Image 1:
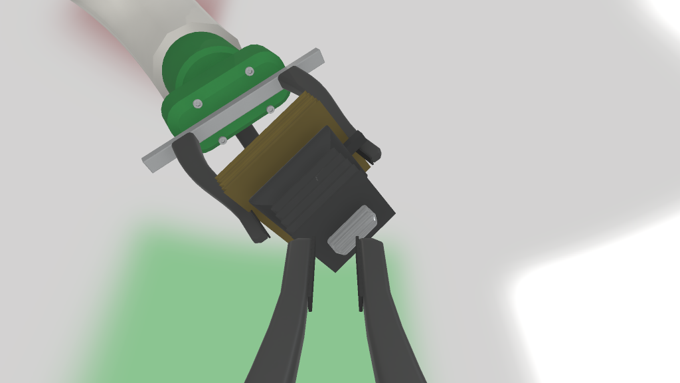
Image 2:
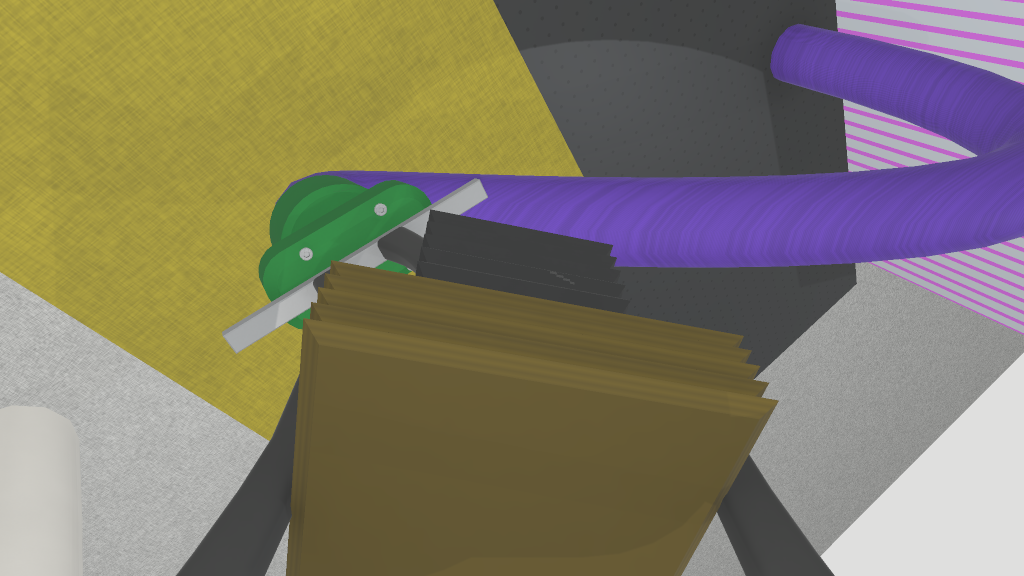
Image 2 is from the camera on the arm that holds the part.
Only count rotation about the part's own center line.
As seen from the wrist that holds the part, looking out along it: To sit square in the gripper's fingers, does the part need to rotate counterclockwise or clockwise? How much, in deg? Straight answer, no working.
12 deg counterclockwise

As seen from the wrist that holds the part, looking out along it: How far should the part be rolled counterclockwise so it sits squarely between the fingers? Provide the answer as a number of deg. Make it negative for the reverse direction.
12
